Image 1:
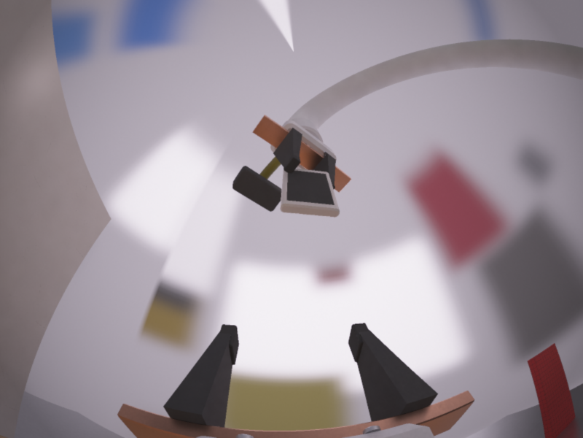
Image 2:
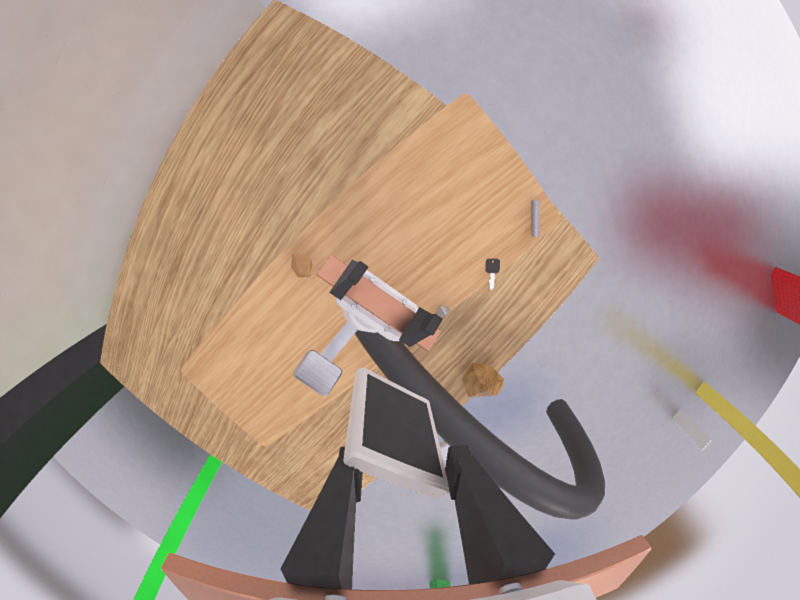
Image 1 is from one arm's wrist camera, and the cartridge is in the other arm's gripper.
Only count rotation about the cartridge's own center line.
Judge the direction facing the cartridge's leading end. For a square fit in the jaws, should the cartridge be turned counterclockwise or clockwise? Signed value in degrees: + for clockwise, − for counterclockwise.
31
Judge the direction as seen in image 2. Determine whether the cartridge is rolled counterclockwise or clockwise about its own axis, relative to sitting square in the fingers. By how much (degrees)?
31° clockwise
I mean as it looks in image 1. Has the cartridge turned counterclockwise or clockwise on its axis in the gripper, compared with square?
Counterclockwise
